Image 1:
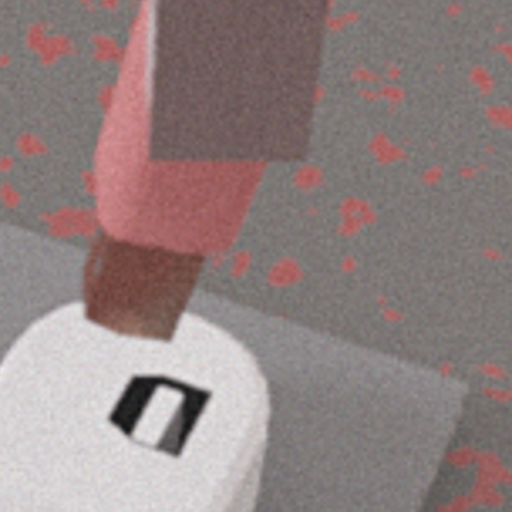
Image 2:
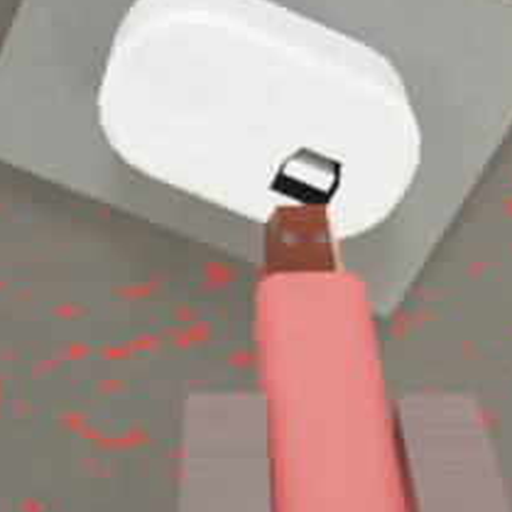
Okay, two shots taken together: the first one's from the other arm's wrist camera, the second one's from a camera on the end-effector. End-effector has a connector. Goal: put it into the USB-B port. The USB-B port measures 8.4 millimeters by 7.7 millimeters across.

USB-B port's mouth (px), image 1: [157, 410]
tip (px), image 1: [125, 303]
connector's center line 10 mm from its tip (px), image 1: [156, 217]
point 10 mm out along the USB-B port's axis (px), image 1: [162, 339]
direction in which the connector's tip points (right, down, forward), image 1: [-0.18, 0.64, 0.74]
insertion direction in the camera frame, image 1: [0.03, 0.63, 0.78]
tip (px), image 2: [299, 226]
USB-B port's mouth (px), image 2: [309, 177]
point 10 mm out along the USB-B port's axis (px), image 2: [314, 217]
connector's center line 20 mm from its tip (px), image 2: [316, 366]
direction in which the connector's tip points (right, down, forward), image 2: [-0.04, -0.56, 0.83]
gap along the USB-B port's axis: 17.6 mm
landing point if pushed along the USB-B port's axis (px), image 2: [291, 154]
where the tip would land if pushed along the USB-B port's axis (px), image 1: [120, 431]
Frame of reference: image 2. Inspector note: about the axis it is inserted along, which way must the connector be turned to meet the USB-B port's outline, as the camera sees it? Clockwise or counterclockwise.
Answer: clockwise
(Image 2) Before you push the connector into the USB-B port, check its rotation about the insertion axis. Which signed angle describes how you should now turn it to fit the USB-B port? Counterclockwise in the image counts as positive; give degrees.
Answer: -25°
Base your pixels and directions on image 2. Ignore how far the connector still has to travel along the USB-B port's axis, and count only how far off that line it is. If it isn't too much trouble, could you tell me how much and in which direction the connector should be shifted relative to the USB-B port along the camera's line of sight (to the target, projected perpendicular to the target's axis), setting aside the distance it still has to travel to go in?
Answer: 3.7 mm away from the camera
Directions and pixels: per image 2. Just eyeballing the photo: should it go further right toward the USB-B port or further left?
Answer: It should go further right.
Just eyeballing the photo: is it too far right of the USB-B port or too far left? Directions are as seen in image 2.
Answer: It's too far left.
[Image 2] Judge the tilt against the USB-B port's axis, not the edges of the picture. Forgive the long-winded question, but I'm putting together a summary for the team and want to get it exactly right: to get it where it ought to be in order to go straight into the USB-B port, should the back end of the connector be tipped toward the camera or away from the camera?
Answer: Toward
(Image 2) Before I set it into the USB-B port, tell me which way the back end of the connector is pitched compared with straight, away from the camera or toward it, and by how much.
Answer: Away from the camera by 13°
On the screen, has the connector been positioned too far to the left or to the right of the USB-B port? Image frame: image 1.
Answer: It has been positioned too far to the left.
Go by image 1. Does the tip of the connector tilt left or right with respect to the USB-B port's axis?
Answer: left
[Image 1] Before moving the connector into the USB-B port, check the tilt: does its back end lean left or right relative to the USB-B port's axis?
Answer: right
